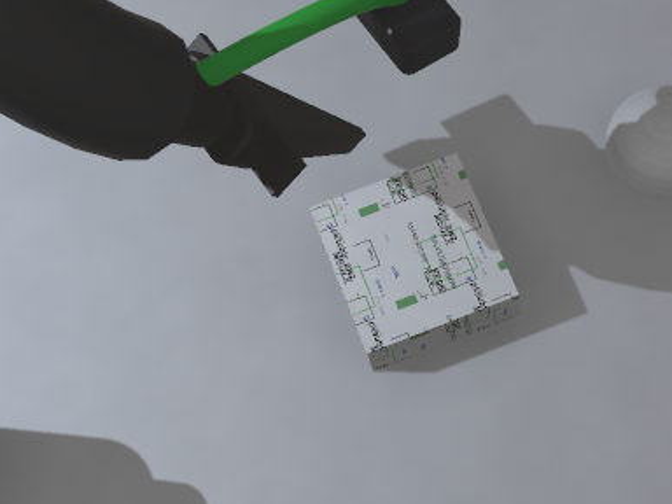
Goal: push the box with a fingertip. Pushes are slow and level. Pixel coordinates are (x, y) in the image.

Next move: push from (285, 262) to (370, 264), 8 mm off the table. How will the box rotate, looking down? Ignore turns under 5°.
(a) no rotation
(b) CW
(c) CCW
a
